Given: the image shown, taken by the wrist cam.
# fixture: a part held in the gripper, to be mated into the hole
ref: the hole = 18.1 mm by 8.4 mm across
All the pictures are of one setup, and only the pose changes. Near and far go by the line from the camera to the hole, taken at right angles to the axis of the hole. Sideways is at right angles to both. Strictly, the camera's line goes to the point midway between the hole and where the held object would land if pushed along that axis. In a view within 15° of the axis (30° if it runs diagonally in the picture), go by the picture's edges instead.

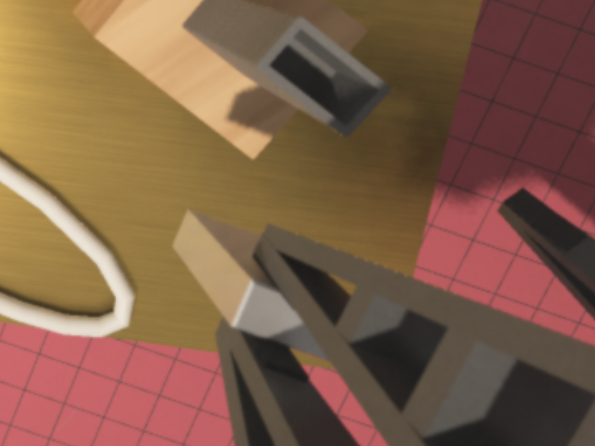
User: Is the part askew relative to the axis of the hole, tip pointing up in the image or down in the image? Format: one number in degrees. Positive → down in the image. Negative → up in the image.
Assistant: 3
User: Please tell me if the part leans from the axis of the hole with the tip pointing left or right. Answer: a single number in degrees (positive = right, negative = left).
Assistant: -2
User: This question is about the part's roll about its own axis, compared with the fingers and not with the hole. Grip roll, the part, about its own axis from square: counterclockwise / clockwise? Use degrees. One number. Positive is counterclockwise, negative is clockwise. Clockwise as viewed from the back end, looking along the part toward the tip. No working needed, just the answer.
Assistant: 0

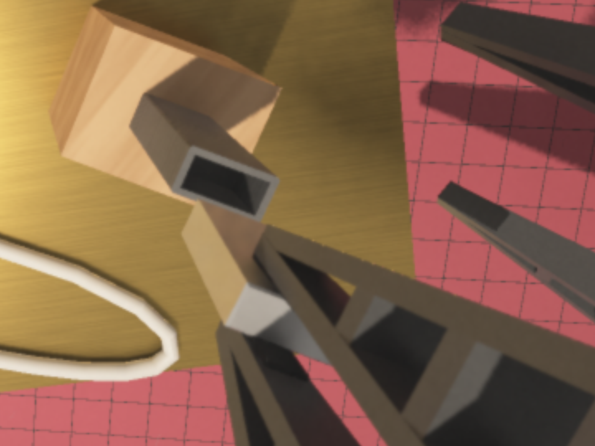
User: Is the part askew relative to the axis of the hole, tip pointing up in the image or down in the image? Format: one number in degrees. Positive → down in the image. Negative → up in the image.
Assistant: -2
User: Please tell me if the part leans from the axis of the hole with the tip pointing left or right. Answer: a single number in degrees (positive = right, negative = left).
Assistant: 2
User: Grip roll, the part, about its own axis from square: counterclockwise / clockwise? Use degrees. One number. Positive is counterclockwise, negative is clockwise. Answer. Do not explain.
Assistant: 0

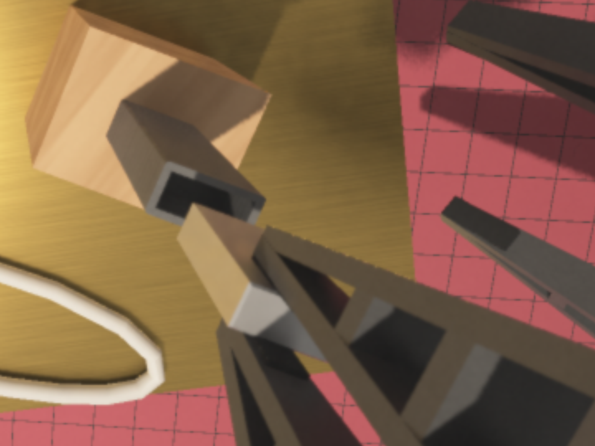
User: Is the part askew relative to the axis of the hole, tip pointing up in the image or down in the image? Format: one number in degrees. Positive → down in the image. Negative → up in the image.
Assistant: 0
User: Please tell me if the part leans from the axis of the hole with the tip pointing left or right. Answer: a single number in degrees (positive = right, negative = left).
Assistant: 0
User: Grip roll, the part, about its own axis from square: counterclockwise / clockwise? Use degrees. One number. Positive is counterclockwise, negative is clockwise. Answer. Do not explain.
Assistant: 0

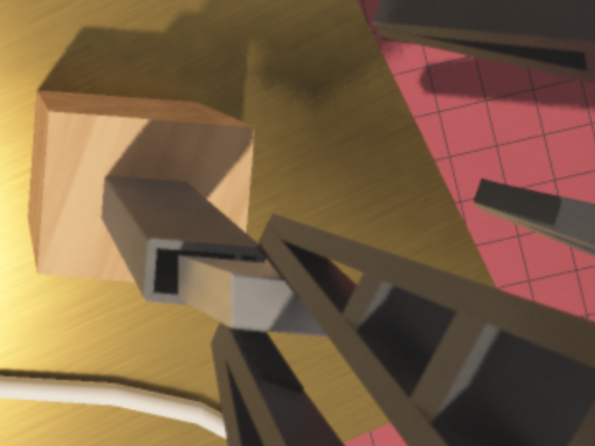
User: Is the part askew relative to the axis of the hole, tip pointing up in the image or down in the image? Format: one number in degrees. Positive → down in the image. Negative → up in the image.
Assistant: 14
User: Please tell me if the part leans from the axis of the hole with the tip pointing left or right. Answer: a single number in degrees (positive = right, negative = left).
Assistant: 0
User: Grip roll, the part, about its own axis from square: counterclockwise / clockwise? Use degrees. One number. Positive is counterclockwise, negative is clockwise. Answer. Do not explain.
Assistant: 18

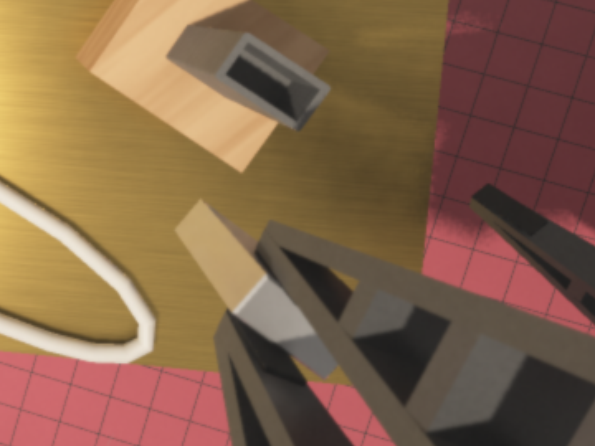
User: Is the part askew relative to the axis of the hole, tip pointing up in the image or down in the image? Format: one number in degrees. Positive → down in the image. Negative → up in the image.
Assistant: -5
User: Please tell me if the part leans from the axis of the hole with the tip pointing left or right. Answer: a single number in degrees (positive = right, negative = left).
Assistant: -4
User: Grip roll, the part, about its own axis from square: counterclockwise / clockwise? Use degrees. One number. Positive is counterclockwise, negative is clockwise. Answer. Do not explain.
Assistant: -17

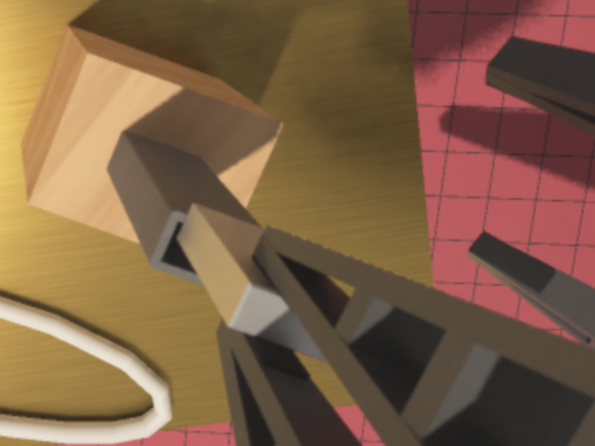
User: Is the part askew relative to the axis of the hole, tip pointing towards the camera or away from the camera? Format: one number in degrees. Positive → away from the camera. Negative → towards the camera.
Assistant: 0
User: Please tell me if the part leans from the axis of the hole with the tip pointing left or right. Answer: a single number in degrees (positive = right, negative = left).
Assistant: 0
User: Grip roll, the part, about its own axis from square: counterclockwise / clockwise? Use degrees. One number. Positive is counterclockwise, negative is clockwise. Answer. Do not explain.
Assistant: 0

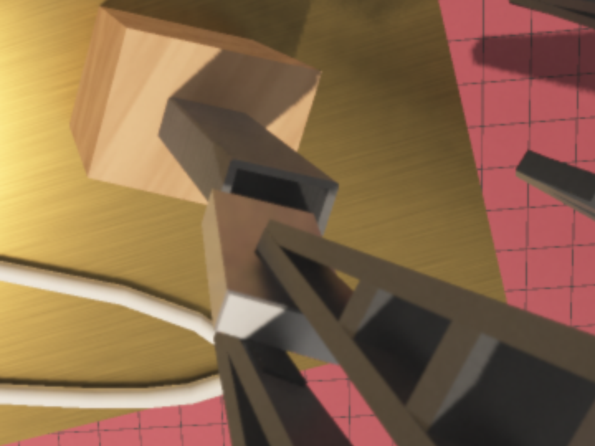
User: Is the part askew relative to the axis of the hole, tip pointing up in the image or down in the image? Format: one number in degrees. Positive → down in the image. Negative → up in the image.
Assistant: -9
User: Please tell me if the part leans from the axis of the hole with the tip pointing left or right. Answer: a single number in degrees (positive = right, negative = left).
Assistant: 12
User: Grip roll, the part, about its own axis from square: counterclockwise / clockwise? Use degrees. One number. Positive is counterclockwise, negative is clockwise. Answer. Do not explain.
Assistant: 10
